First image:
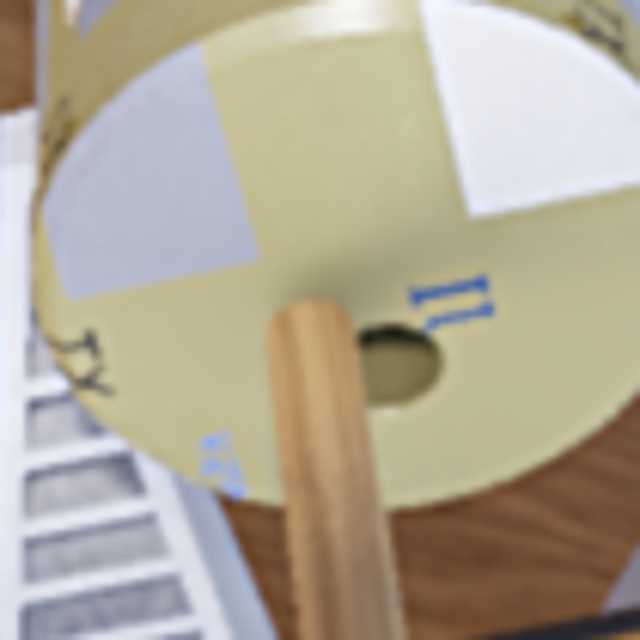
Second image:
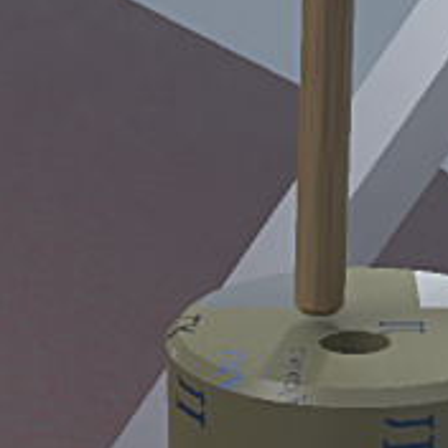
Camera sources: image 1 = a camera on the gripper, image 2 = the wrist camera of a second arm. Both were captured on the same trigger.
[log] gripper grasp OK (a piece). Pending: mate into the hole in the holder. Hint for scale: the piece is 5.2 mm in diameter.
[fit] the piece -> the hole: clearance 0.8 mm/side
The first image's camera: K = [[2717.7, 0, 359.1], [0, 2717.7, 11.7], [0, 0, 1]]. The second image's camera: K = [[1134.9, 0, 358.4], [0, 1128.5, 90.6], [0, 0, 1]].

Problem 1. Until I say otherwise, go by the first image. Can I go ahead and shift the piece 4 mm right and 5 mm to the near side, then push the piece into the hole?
No. That move goes the wrong way. Move the piece 4 mm right and 5 mm to the far side. Then slide it straight in.
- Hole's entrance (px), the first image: [387, 368]
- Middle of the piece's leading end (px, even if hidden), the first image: [308, 325]
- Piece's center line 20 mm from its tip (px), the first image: [344, 579]
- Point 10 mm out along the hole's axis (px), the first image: [403, 491]
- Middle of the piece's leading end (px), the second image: [319, 311]
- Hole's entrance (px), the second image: [355, 341]
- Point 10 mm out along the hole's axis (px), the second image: [354, 240]
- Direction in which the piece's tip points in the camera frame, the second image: [-0.03, 0.99, 0.11]
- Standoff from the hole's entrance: 1 mm
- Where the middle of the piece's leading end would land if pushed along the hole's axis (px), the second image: [319, 321]
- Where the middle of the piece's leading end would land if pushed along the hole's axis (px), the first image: [306, 312]
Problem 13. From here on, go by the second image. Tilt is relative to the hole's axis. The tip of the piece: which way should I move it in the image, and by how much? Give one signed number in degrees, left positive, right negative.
-2.0°
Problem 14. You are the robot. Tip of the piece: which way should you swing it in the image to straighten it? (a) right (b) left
a
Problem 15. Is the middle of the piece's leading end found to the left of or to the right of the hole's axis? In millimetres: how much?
Left, 4 mm
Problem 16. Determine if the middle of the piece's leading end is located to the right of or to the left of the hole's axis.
Left
